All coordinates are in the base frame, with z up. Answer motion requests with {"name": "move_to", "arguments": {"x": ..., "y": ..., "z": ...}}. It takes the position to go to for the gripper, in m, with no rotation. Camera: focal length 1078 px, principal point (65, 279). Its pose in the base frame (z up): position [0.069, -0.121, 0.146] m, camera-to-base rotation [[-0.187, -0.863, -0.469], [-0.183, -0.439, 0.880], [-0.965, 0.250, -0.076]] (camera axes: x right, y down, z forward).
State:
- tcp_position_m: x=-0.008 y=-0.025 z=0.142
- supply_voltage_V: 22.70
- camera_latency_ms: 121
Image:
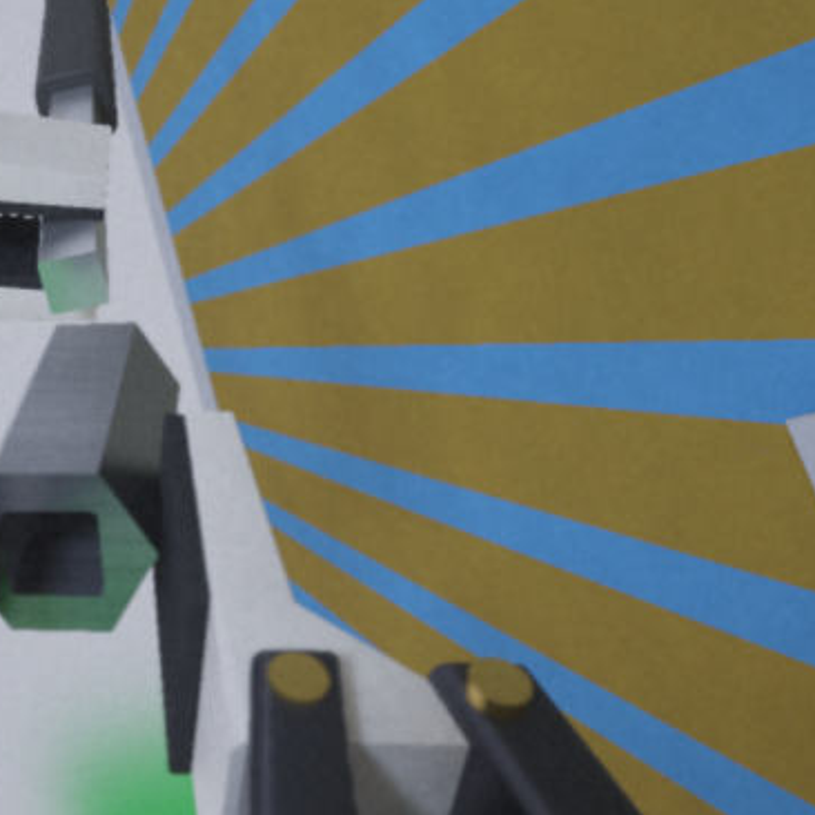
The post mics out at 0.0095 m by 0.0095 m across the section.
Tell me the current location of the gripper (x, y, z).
x=-0.008 y=-0.025 z=0.142
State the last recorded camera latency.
121 ms
